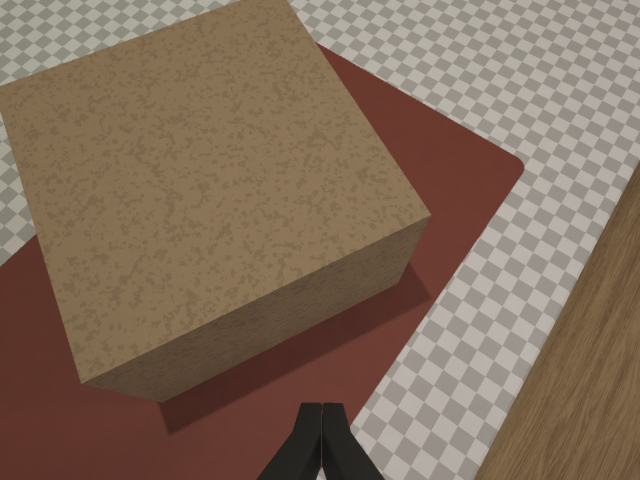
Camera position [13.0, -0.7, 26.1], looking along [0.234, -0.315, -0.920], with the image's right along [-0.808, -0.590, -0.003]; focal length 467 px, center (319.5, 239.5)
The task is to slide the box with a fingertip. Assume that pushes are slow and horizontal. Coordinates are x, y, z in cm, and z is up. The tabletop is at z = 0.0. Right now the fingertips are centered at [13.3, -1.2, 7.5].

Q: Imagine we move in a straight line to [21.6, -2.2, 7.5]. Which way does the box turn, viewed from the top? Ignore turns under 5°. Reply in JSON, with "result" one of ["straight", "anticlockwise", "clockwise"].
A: {"result": "clockwise"}
